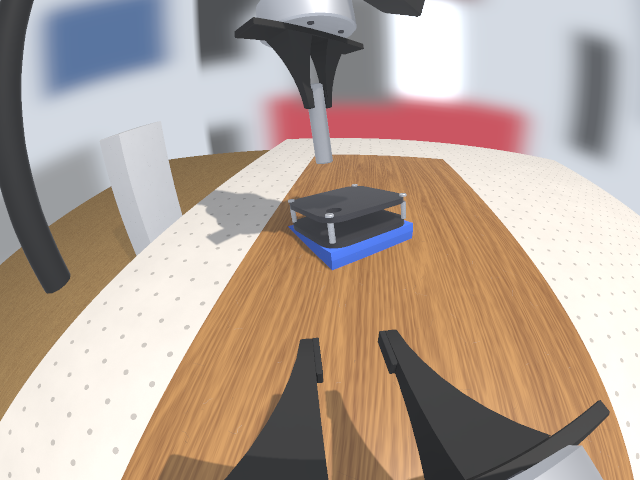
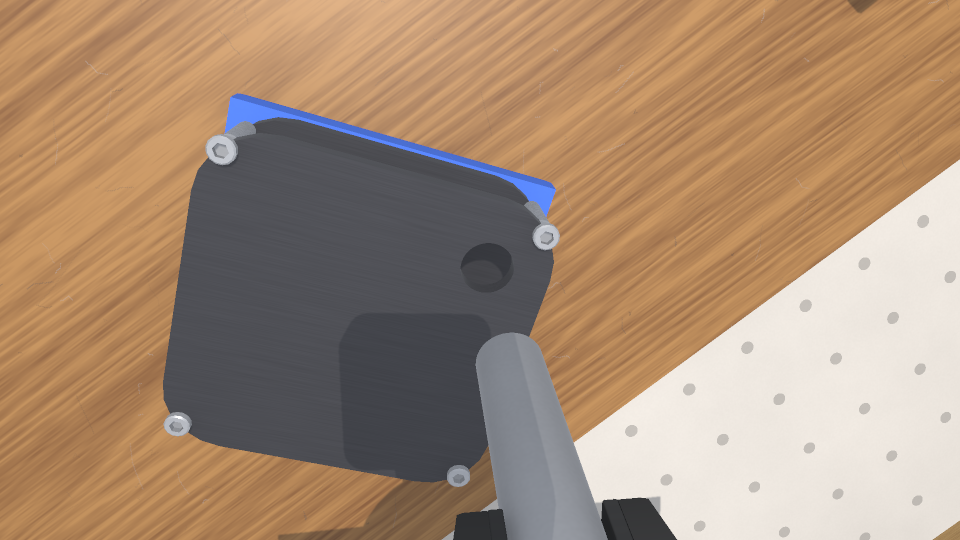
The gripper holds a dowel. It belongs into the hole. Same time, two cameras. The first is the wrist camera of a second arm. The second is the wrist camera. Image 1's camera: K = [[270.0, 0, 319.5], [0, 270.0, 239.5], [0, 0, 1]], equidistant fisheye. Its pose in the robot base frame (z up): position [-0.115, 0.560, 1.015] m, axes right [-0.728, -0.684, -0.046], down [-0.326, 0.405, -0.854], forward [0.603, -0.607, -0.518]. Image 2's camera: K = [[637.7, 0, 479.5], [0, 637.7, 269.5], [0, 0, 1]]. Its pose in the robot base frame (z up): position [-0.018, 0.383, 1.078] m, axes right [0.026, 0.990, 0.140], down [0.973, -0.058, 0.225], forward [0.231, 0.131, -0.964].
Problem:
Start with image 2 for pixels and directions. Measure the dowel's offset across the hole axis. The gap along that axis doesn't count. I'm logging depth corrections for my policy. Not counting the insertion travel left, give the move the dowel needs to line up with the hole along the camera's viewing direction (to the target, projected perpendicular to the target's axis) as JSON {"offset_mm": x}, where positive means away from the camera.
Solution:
{"offset_mm": -3.3}
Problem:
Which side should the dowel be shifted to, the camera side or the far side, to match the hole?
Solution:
The camera side, 3.3 mm.
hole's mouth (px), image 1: (333, 210)
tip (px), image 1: (324, 163)
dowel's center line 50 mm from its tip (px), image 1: (316, 101)
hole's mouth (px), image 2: (487, 268)
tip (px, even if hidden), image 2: (508, 359)
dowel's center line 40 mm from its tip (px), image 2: (545, 503)
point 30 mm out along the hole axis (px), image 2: (501, 322)
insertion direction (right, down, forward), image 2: [-0.09, -0.39, 0.92]
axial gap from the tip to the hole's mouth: 39.8 mm
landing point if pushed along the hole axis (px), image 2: (488, 280)
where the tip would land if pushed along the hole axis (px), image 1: (330, 209)
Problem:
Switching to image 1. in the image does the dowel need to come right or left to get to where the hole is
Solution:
right
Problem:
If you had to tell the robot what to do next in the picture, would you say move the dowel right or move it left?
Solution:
I'd say move it right.
